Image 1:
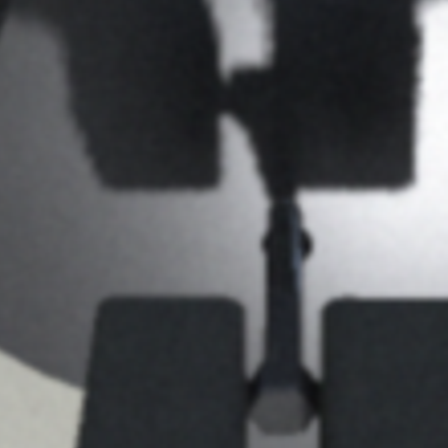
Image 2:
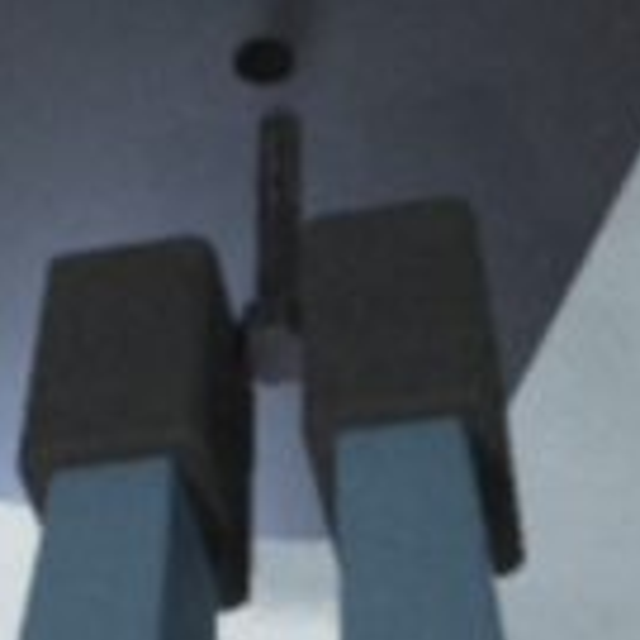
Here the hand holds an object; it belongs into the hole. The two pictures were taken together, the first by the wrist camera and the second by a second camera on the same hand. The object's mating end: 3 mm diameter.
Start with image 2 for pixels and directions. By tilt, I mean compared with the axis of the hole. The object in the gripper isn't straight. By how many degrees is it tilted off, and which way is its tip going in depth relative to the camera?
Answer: 6°, tip away from the camera

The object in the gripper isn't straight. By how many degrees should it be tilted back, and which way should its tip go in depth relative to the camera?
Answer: 6°, tip toward the camera

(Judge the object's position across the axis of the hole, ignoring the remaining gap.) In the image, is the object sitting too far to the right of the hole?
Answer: Yes

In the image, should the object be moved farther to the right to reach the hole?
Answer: No

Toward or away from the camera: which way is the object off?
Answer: Away from the camera

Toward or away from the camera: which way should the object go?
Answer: Toward the camera

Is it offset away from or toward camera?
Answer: Away
